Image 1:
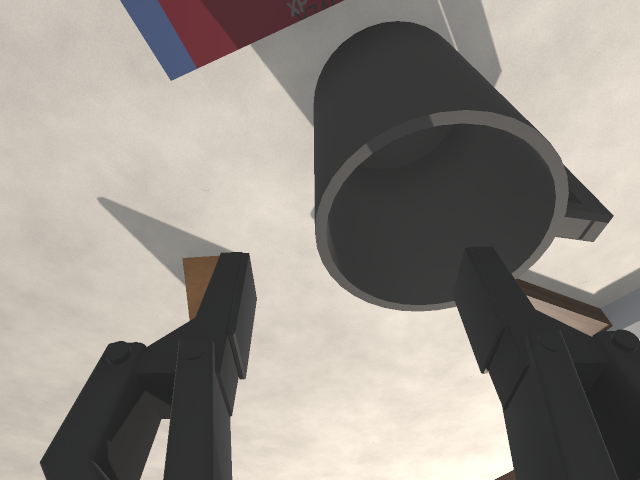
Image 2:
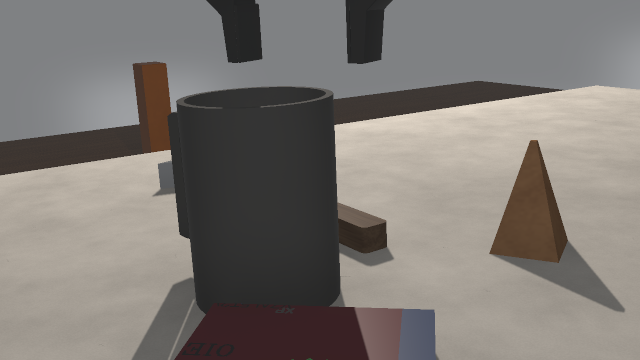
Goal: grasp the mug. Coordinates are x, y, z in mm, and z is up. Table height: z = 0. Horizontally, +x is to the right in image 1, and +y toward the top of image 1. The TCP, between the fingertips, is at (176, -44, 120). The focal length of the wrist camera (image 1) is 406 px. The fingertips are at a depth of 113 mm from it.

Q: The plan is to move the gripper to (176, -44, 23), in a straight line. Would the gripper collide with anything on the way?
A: Yes
